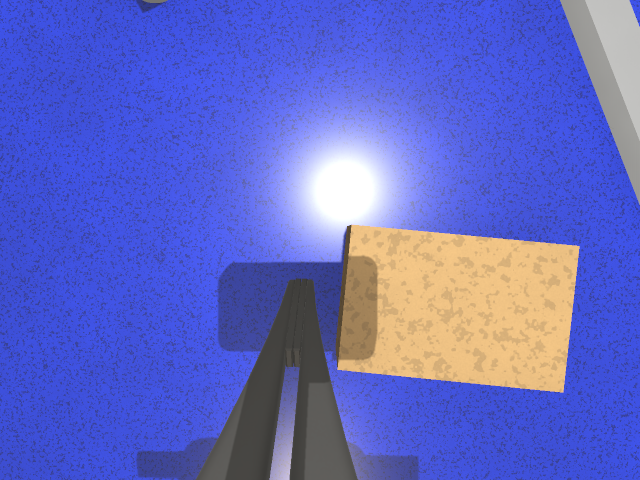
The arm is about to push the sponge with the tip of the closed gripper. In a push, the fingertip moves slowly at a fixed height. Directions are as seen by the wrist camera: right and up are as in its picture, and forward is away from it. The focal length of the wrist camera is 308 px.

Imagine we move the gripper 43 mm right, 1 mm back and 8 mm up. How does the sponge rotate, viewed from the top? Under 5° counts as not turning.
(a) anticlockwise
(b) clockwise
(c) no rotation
b

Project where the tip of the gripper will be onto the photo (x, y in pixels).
[398, 267]

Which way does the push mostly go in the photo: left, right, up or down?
right

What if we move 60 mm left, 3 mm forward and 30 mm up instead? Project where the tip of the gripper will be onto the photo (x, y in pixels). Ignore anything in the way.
[170, 219]

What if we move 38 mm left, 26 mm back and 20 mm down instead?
[189, 354]
